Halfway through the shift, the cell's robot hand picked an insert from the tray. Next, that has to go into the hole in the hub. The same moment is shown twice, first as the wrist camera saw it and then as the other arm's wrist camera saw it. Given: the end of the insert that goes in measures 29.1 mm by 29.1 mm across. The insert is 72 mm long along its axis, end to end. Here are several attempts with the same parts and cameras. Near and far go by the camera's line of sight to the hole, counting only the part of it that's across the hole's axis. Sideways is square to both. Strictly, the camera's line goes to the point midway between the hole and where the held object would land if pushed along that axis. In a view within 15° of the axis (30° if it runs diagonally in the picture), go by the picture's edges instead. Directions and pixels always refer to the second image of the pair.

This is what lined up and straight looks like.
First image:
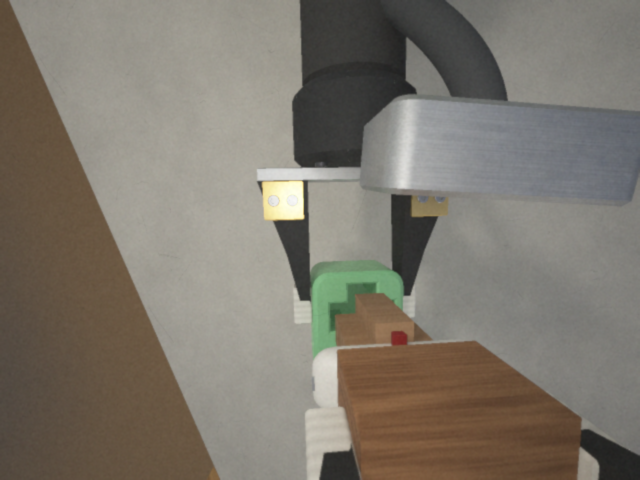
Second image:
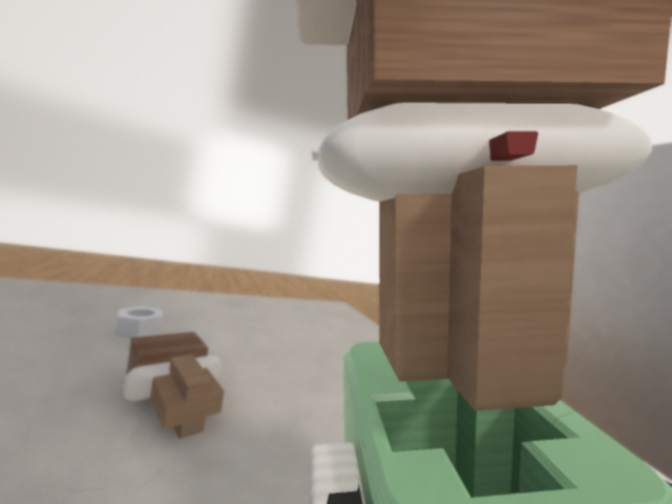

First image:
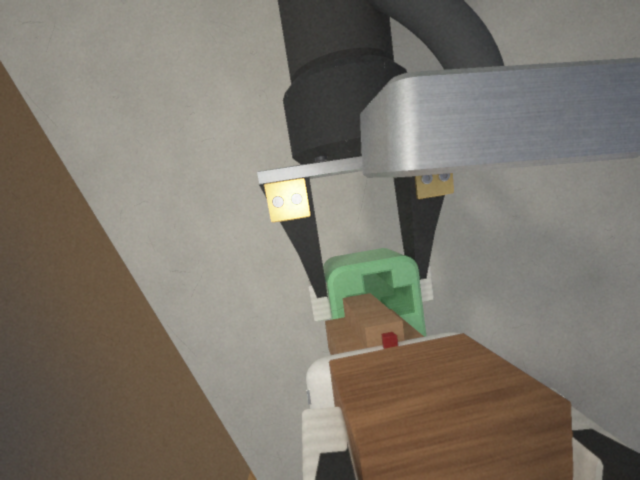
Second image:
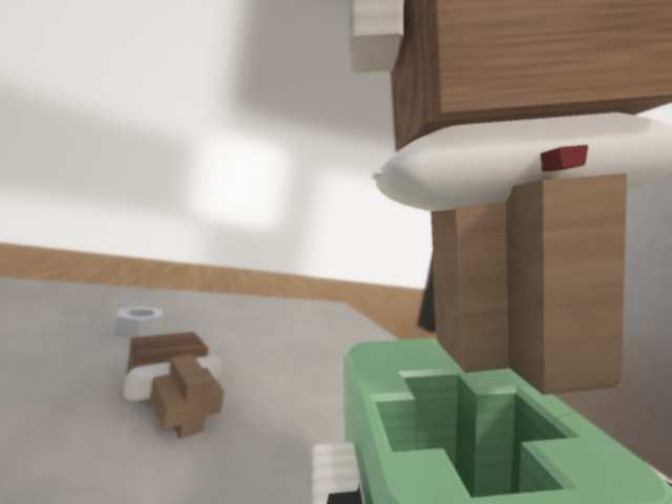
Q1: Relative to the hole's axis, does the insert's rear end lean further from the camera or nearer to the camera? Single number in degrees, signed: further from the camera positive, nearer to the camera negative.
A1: -2
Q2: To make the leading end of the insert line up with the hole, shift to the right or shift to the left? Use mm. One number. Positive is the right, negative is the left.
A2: -9
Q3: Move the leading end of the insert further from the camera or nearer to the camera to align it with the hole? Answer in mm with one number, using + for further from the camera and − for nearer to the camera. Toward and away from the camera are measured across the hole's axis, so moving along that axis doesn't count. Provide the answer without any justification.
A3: -11
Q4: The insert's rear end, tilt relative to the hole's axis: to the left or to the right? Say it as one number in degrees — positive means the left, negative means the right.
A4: 3
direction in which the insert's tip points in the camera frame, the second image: [0.09, 0.99, 0.12]

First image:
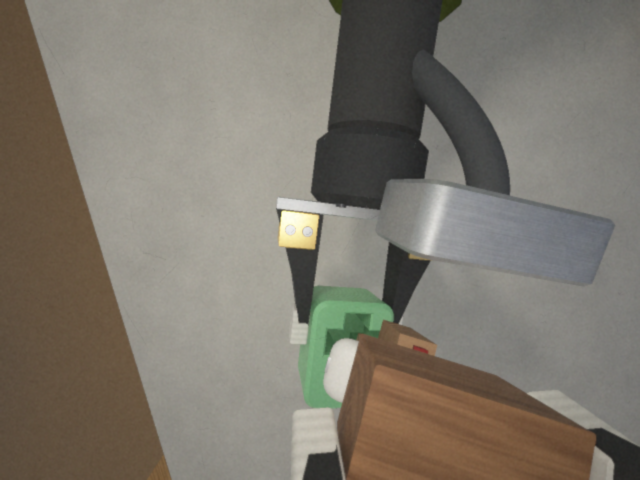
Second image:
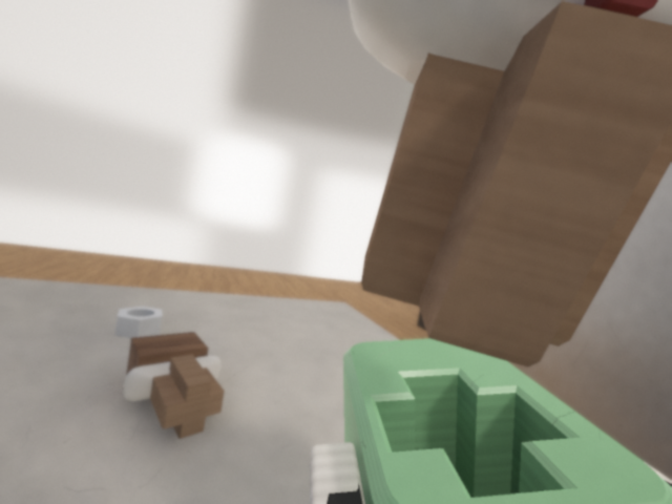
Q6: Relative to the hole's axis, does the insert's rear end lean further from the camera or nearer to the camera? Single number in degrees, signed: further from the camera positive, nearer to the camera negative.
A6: -4
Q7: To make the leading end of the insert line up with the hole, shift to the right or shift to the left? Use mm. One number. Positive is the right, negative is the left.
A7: 3
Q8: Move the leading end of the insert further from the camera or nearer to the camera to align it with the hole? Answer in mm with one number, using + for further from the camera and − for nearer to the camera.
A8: 8
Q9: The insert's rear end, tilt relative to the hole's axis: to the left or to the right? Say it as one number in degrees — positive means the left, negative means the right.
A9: -18
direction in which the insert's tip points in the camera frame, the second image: [-0.24, 0.92, 0.29]

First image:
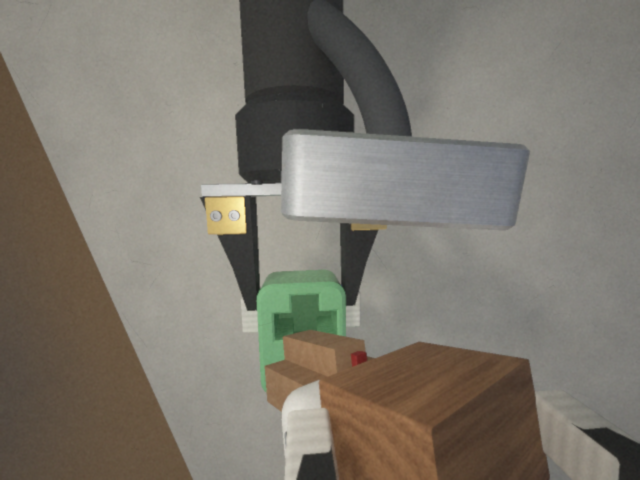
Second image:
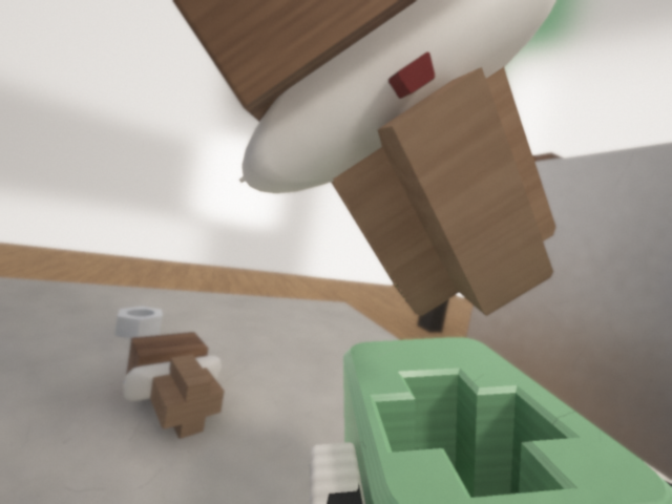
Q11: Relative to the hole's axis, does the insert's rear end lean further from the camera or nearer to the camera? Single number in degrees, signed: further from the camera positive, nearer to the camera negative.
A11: -28
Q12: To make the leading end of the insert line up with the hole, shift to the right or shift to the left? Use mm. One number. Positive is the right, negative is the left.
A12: 0
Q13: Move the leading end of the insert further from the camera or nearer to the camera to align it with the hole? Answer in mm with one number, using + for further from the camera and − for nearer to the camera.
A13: -7
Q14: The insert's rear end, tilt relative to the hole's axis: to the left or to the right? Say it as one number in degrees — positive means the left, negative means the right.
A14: 21
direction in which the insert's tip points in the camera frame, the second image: [0.52, 0.78, 0.35]
